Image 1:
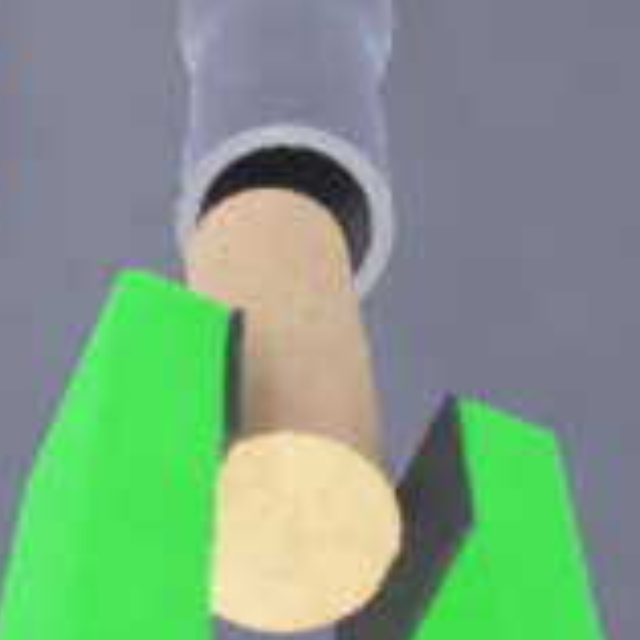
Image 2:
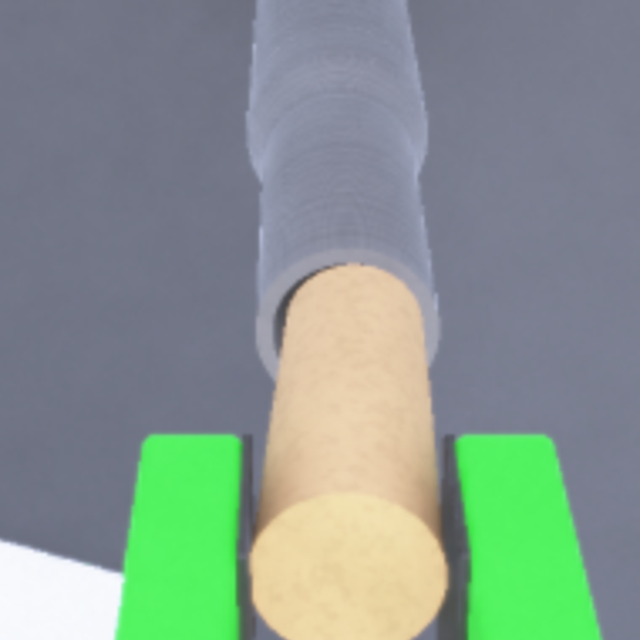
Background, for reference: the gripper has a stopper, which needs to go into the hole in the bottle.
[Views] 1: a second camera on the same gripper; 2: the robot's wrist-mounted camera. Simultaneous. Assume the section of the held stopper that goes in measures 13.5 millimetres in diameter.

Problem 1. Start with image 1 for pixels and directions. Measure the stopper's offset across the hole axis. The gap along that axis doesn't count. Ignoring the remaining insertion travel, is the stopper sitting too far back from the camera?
Yes.
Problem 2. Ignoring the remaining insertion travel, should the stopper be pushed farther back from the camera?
No.
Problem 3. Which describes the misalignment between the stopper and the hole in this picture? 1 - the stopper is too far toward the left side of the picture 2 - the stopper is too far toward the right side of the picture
1
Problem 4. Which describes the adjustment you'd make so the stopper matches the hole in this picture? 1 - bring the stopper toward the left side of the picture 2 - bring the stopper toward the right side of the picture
2
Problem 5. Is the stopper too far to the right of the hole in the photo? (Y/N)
N
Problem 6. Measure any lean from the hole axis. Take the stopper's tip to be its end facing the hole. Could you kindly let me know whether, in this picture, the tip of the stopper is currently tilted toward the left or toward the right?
The tip is tilted toward the left.
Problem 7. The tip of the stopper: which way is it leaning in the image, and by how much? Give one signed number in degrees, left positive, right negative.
2°
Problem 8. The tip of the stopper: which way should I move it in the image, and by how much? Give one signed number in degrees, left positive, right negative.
-2°
